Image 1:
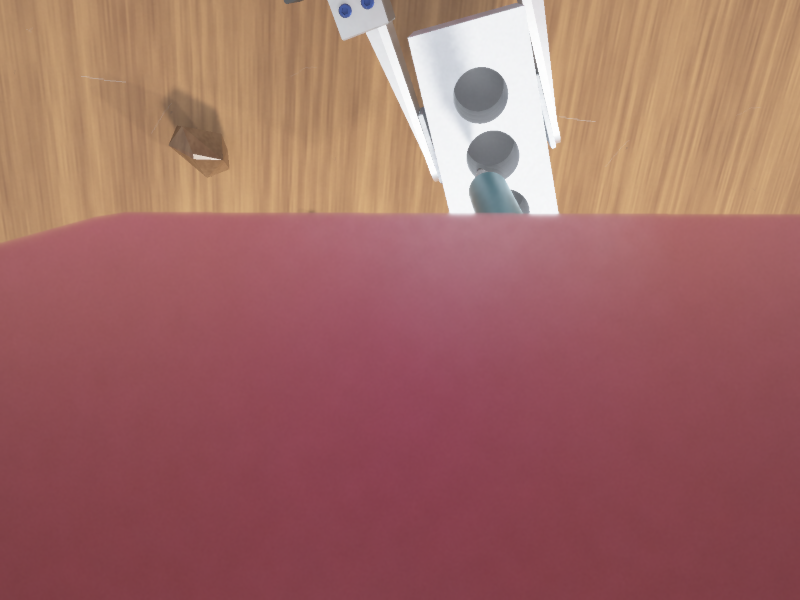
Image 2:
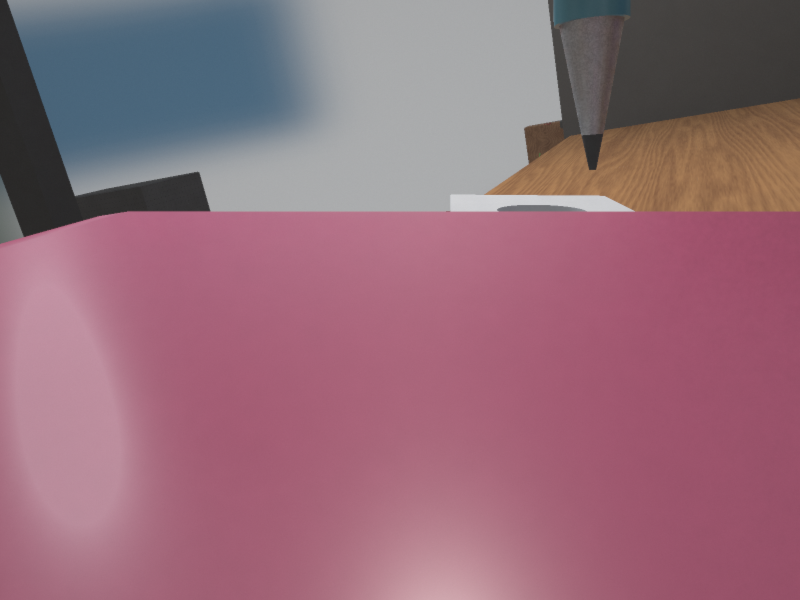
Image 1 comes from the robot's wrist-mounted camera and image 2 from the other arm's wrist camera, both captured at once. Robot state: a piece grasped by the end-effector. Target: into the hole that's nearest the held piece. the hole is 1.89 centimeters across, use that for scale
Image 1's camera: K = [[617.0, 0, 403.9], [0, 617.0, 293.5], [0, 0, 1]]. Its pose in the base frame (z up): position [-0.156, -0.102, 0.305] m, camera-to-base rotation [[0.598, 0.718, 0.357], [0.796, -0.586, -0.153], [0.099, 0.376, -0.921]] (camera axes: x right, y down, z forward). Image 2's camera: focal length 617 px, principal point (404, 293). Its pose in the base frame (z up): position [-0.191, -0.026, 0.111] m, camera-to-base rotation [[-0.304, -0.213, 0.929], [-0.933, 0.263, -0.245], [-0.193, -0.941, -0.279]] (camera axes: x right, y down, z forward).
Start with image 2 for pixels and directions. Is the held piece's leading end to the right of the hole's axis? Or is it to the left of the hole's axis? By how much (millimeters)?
5 mm right
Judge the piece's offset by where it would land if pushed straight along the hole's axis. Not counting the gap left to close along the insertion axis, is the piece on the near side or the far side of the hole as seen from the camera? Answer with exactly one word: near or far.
far
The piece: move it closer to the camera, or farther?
Closer
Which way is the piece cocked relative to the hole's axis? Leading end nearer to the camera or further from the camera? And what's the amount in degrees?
0.9° nearer
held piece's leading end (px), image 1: (479, 169)
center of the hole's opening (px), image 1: (492, 157)
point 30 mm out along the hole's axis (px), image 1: (497, 180)
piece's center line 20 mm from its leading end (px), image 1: (486, 186)
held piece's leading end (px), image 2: (592, 169)
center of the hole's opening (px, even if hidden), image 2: (558, 227)
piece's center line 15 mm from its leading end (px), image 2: (591, 80)
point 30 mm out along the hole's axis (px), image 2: (570, 49)
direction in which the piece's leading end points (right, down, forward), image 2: [0.08, 0.97, 0.23]
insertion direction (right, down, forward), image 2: [0.00, 0.96, 0.27]
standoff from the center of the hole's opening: 10 mm
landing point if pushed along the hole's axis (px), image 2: (587, 227)
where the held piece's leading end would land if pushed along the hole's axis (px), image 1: (478, 162)
